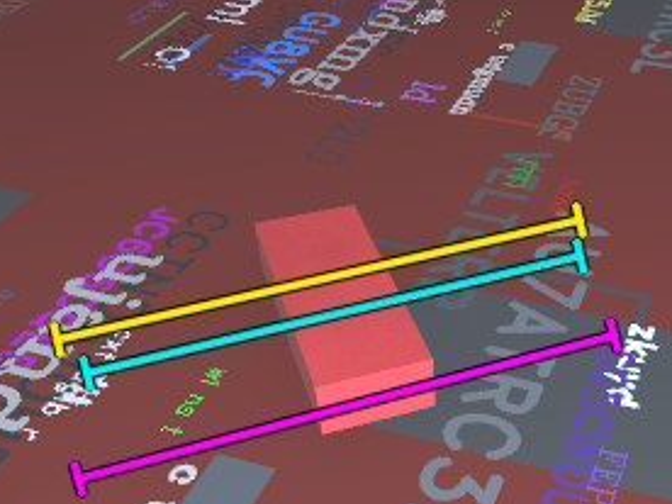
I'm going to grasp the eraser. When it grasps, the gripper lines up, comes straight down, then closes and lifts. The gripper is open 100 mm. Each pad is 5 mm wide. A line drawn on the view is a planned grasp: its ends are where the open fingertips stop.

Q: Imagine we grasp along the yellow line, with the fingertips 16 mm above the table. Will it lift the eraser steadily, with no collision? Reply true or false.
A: false
